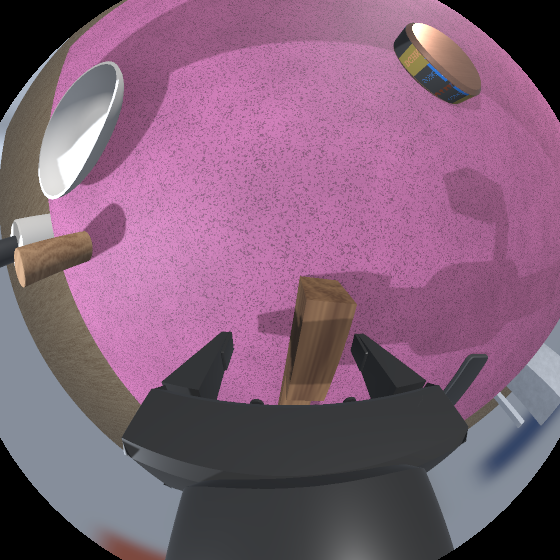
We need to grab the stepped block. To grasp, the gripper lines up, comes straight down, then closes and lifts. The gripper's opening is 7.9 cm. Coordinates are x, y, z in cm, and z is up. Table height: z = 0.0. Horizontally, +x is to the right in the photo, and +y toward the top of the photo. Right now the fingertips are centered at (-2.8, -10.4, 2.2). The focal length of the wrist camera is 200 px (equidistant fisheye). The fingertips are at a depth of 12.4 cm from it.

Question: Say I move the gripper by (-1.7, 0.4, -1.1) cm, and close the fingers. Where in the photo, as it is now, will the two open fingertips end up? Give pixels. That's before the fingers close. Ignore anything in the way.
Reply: (212, 326) and (325, 330)

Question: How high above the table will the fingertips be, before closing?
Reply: 1.1 cm

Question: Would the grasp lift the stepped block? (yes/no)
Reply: no

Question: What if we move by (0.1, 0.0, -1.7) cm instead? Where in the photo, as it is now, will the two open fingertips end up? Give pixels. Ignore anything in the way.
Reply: (239, 327) and (346, 329)

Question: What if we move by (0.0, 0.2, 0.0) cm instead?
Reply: (232, 337) and (352, 339)

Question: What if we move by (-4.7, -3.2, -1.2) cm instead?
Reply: (187, 359) and (281, 367)

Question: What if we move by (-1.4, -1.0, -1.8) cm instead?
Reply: (221, 337) and (325, 340)
